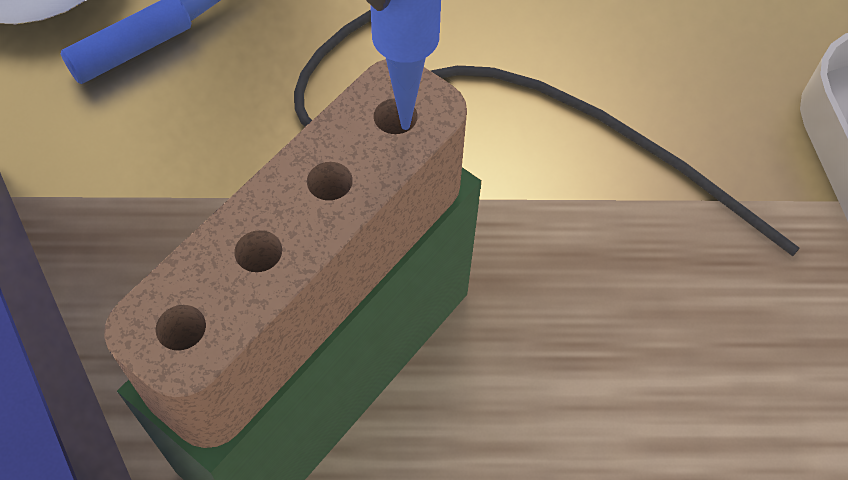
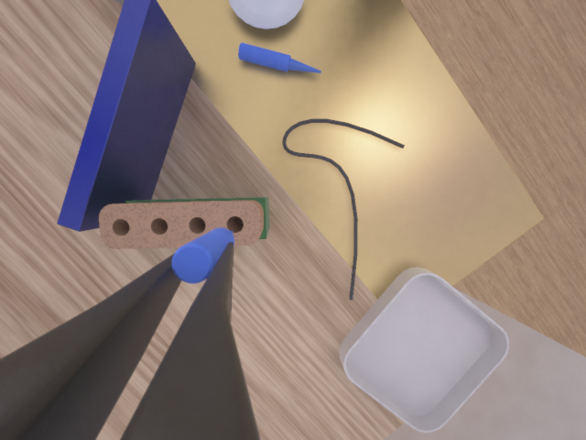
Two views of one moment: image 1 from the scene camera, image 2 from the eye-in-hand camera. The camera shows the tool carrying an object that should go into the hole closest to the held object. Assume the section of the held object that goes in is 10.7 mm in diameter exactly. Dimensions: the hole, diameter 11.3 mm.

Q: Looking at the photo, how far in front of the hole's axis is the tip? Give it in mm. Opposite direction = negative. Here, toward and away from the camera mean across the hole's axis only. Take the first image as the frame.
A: 4.9
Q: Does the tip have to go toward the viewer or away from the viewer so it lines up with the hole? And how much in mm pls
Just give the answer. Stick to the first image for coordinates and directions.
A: 4.9 mm away
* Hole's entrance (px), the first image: (395, 116)
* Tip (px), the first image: (405, 126)
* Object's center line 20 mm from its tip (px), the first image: (405, 76)
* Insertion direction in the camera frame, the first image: [-0.02, 0.48, 0.88]
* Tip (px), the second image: (231, 232)
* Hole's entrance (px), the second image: (235, 224)
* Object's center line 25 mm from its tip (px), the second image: (224, 238)
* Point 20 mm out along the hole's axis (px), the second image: (229, 228)
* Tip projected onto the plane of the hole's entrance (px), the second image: (232, 232)
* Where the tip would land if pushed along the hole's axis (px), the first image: (405, 131)
